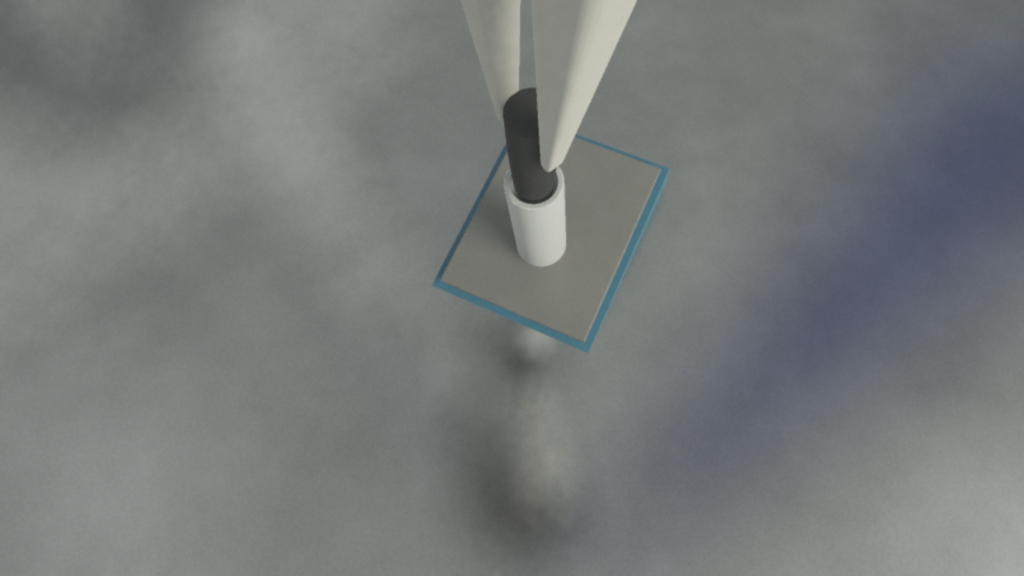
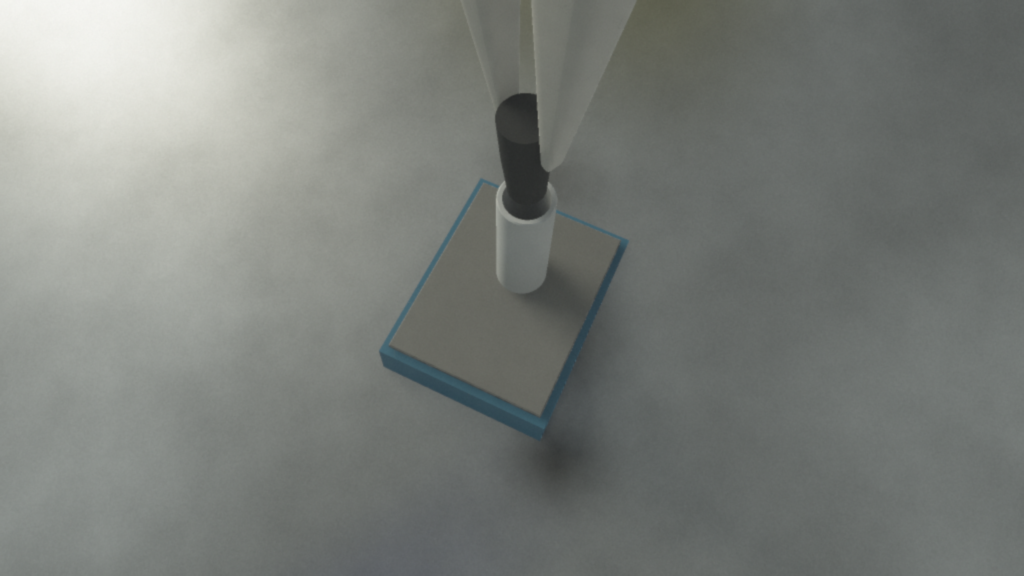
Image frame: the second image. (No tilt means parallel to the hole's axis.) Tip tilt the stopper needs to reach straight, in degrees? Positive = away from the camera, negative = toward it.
-3°

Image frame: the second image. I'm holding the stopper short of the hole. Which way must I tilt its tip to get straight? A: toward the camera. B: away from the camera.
A

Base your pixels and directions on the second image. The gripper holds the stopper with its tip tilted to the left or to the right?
The tip is tilted to the right.

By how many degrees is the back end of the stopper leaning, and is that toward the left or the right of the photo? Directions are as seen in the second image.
3°, toward the left.

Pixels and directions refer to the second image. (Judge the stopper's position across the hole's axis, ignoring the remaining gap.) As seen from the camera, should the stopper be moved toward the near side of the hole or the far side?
near
